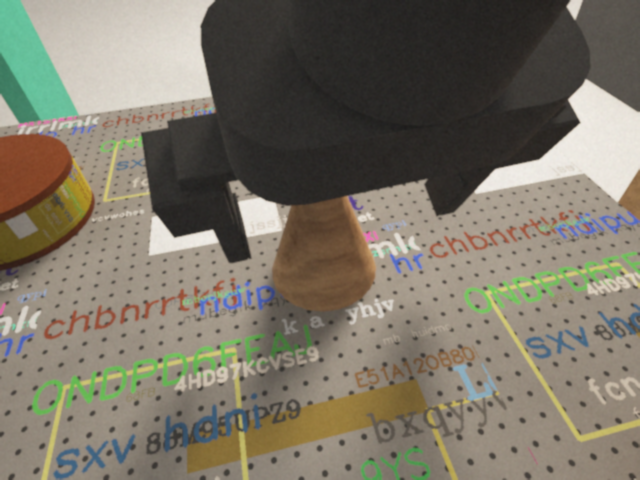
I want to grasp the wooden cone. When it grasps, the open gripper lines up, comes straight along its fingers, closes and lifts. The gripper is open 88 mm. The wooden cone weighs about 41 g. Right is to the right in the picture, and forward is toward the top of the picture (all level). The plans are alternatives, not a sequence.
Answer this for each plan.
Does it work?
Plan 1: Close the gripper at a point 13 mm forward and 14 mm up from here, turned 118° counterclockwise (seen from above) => No.
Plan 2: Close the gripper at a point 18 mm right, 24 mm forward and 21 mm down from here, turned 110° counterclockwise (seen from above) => No.
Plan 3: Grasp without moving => Yes.
